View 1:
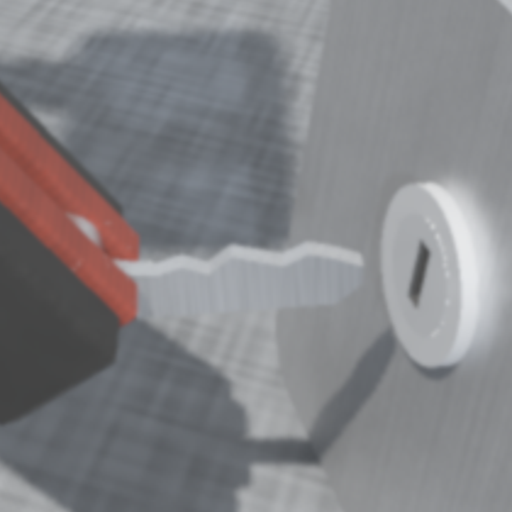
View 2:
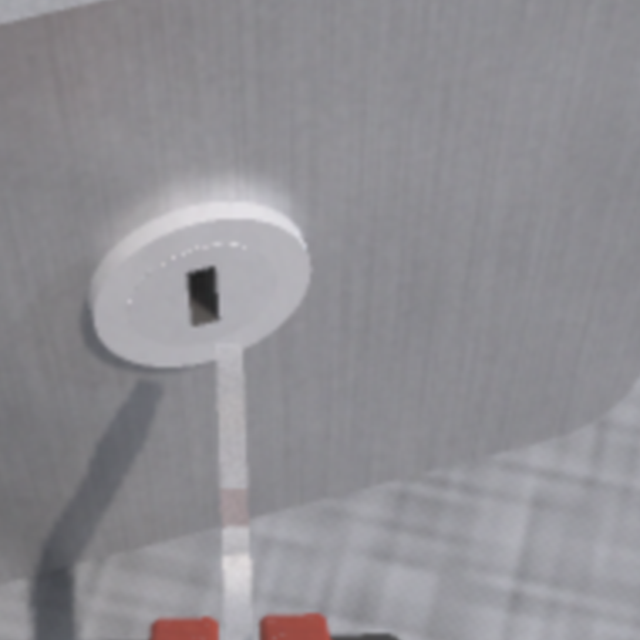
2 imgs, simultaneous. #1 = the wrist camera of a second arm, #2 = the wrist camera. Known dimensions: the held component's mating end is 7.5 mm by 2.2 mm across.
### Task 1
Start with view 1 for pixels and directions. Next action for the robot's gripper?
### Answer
Swing the held component's tail end 18° toward the viewer, pivoting on its leading end. Shift the held component 1.1 mm toward the bottom of the picture and 1.5 mm away from the viewer. Then slide it straight in.
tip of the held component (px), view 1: (362, 268)
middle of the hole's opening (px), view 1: (419, 274)
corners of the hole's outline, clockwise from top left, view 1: (421, 237), (431, 252), (417, 311), (407, 295)
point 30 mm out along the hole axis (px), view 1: (154, 293)
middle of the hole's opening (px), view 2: (203, 296)
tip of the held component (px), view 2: (229, 348)
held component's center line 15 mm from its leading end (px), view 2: (234, 516)
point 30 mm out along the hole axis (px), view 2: (301, 588)
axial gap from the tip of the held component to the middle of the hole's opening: 7.2 mm
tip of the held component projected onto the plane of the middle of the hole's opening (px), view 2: (207, 283)
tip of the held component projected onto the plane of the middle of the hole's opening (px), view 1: (423, 263)

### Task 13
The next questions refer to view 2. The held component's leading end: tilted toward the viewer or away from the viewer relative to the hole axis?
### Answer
toward

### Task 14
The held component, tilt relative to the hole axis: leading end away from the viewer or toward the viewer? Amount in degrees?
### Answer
10° toward
